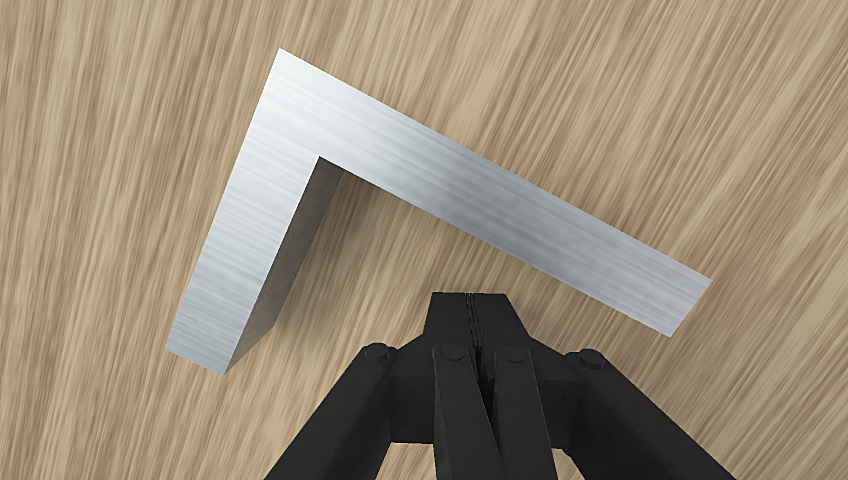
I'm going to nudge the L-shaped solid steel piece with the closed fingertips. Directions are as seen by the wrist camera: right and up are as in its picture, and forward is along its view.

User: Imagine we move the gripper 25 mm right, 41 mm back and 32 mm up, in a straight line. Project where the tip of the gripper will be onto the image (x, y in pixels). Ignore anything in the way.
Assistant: (645, 186)

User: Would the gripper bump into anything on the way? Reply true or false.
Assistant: true

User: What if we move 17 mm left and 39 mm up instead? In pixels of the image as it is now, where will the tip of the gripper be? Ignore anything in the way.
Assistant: (406, 183)

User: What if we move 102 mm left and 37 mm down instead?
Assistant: (111, 450)
